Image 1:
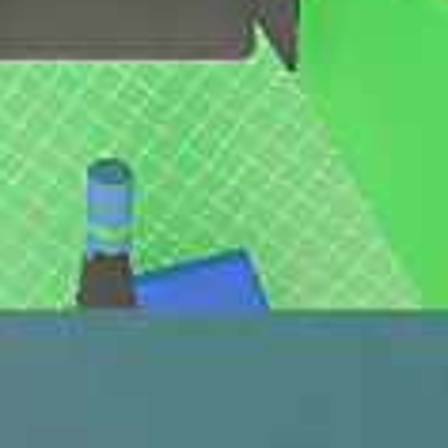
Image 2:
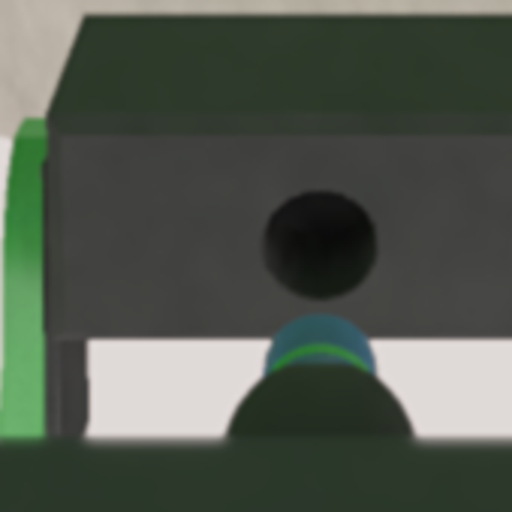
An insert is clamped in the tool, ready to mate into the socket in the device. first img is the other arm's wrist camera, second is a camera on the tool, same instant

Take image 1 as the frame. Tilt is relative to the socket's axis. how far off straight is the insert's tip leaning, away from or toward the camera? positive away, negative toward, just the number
-11°
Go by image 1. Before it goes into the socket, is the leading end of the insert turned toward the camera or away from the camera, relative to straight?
toward
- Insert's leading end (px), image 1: (110,171)
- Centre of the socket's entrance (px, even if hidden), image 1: (111,45)
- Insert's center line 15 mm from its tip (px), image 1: (108,249)
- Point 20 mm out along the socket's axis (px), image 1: (110,165)
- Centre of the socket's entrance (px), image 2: (320,245)
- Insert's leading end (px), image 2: (320,369)
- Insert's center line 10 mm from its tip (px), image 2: (320,414)
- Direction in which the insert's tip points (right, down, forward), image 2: [0.00, 0.00, 1.00]
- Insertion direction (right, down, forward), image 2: [0.00, -0.19, 0.98]
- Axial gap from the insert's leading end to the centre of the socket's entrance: 21.0 mm
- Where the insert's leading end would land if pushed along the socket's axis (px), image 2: (320,243)
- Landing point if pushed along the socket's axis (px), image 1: (111,45)
